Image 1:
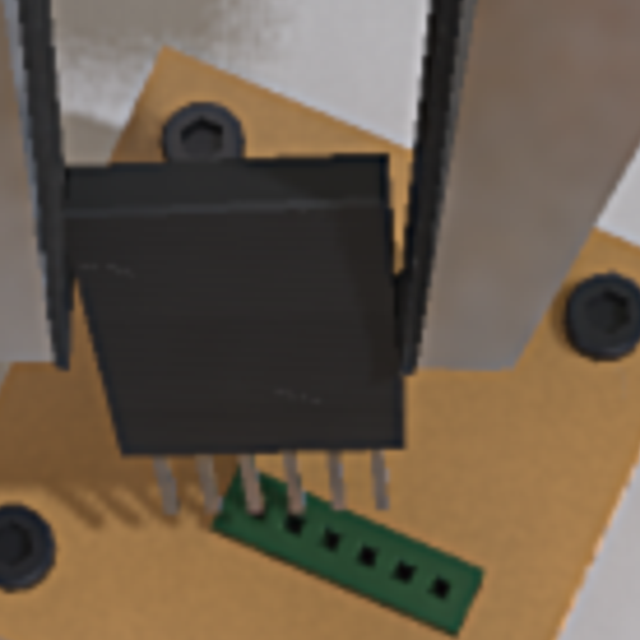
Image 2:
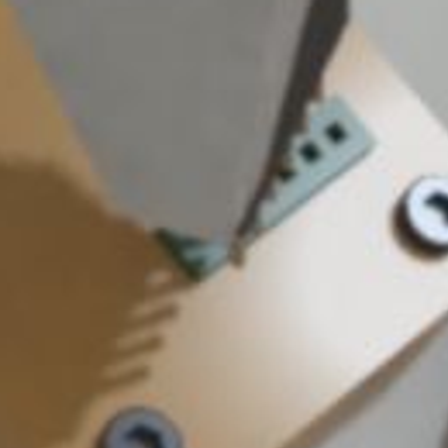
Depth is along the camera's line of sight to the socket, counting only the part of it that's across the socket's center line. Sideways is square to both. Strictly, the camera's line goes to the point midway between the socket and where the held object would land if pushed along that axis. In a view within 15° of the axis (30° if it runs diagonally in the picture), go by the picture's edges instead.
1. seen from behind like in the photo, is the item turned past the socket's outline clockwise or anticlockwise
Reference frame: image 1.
anticlockwise
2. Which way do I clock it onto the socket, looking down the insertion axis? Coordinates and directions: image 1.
Clockwise
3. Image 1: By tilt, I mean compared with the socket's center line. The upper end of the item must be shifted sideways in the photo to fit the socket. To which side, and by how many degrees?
Right, 2°
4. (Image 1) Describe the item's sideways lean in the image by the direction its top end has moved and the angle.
Left, 2°
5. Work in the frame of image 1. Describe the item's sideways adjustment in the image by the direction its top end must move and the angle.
Right, 2°
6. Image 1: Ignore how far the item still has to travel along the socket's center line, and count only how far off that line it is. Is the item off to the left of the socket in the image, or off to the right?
It's off to the left.
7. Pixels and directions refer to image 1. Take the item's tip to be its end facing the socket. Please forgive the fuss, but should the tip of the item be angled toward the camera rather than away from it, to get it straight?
No
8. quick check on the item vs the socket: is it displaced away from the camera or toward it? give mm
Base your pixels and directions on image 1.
away from the camera, 1 mm
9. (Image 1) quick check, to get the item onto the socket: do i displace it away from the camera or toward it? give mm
toward the camera, 1 mm
